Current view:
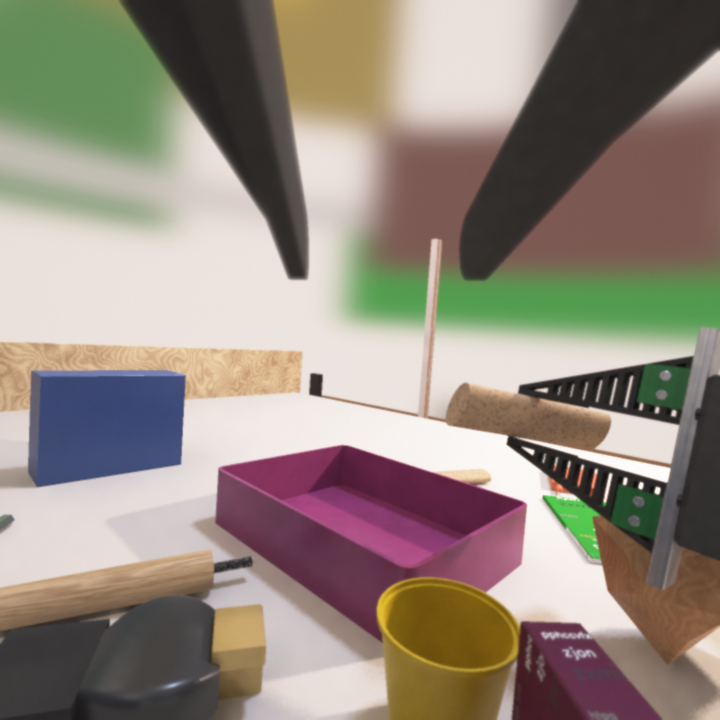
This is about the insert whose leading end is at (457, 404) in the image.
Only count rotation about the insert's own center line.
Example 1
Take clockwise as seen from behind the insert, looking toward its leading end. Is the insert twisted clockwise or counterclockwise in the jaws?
counterclockwise
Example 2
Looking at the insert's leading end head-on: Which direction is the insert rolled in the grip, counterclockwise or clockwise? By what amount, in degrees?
clockwise, 24 degrees
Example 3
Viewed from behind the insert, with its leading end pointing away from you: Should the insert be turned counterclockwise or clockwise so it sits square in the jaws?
clockwise
